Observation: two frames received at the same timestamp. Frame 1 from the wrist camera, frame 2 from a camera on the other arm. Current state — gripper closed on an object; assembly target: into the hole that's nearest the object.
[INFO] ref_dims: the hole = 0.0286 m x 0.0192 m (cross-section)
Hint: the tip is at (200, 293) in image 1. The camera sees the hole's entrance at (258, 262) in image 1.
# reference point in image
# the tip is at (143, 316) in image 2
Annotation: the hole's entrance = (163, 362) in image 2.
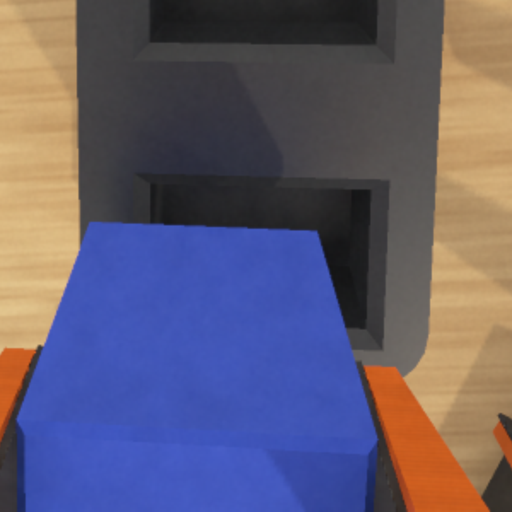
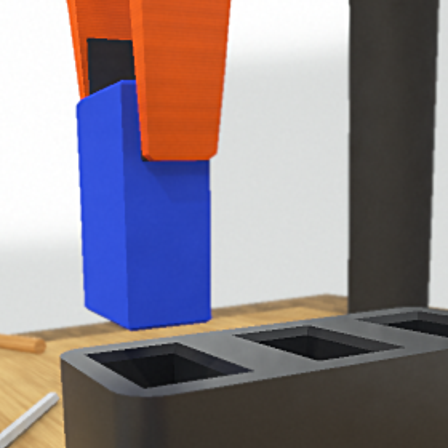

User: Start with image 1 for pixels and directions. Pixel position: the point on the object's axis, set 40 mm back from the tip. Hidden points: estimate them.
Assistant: (193, 498)
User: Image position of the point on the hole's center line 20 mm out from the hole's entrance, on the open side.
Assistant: (260, 331)
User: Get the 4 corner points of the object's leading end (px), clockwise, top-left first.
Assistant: (97, 226), (309, 234), (303, 360), (96, 349)
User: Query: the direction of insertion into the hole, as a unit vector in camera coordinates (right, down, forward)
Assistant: [0.10, -0.17, 0.98]
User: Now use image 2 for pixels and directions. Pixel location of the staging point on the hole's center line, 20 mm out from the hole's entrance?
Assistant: (159, 264)
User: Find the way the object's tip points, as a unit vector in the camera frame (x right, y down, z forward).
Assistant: [0.03, 0.98, 0.20]
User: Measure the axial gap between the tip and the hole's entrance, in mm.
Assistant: 9 mm
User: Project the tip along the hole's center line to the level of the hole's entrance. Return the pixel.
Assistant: (145, 356)
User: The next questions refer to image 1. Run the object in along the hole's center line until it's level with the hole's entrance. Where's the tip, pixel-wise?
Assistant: (203, 265)
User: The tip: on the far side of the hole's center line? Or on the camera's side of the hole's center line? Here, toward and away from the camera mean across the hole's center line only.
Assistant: far side
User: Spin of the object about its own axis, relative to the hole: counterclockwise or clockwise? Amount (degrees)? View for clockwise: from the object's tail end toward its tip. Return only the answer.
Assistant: clockwise, 1°
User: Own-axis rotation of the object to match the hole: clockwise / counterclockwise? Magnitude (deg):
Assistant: counterclockwise, 1°
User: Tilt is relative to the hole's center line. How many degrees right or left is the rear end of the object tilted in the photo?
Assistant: 2° right.
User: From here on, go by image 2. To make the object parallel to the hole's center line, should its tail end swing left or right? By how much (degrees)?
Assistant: left, 1°
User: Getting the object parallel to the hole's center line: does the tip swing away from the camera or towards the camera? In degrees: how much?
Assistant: towards, 2°
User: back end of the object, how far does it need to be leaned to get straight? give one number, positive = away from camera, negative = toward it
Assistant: +2°
